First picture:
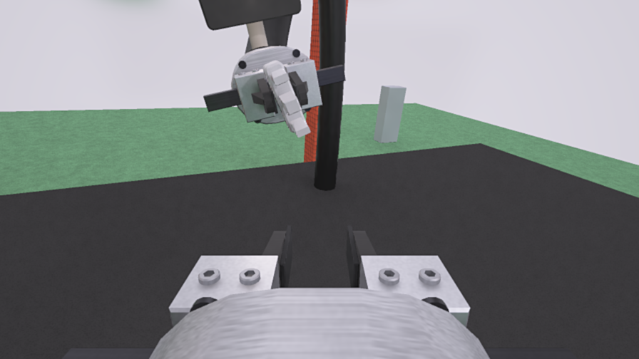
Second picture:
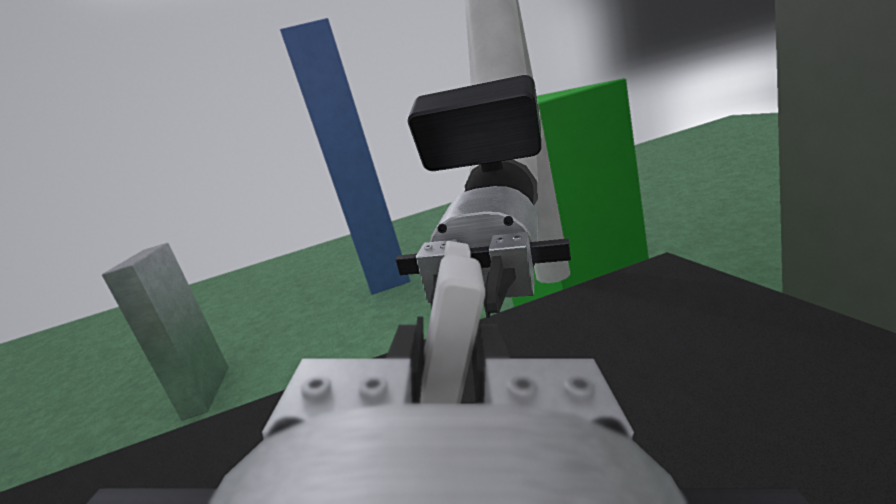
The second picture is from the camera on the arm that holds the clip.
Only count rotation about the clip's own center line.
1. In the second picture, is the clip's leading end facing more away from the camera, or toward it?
away
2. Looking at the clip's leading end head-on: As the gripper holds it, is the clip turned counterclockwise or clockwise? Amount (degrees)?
counterclockwise, 10 degrees
